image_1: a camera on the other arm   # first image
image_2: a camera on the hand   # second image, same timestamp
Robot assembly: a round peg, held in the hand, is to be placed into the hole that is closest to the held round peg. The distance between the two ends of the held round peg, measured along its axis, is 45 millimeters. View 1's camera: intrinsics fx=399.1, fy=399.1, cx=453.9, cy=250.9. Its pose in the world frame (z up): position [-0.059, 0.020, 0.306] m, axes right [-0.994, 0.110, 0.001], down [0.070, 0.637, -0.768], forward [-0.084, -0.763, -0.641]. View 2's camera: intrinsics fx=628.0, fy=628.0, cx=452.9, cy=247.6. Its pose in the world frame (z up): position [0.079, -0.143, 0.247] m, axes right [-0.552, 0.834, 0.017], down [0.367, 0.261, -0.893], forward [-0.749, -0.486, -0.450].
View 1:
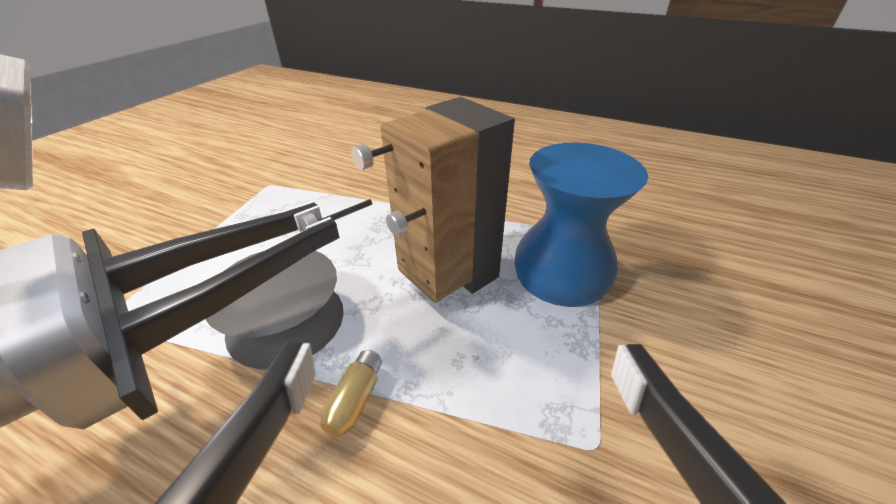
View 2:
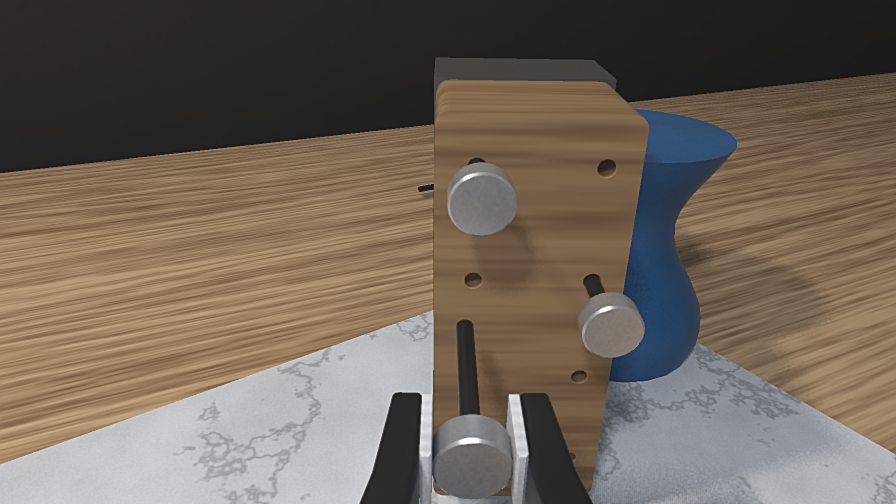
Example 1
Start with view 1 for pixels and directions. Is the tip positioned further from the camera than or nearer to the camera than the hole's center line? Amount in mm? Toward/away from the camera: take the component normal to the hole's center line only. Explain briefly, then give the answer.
View 1: tip at (370, 201), hole at (395, 191)
View 2: tip at (464, 326), hole at (473, 280)
Let g be the gap along the axis, d the offset away from view 1's camera, and s the offset downward in view 1
s ≈ 0.3 mm
In view 1 it looks 18.1 mm out along the axis: 0.9 g + 0.44 d = 18.1
In view 2 it looks -2.9 mm across the axis (right is positive): -0.87 d + 0.49 s = -2.9
Solving: g = 18.4 mm, d = 3.5 mm
Answer: Further, 3.5 mm
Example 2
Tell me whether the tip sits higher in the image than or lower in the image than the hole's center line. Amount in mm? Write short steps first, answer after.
Tip at (370, 201), hole at (395, 191)
Gap along the axis ≈ 18.4 mm
Pushed straight in, it lands at (394, 192)
Its miss has a component of 0.5 px toward the bottom of the picture
Scale that way ≈ 1.49 px/mm
Offset = 0.5 / 1.49 = 0.3 mm
Answer: Lower, 0.3 mm
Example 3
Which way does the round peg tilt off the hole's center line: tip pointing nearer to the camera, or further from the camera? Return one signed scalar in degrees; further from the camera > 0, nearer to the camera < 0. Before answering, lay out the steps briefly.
Tip at (370, 201)
20 mm back along its center line: (343, 213)
If it were straight, that would be at (343, 213)
The difference has a component of 0.0 px nearer to the camera
At about 0.5 px/mm, that's 0.0 / 0.5 = 0.0 mm
Its back end leans asin(0.0 / 20) = 0° that way
Answer: 0
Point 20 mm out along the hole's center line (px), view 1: (370, 201)
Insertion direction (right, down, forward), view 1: [0.76, -0.42, 0.50]
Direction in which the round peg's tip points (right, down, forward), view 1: [0.76, -0.42, 0.50]
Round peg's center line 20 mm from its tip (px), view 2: (467, 379)
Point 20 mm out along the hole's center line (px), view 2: (476, 322)
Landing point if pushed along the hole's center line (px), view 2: (462, 288)
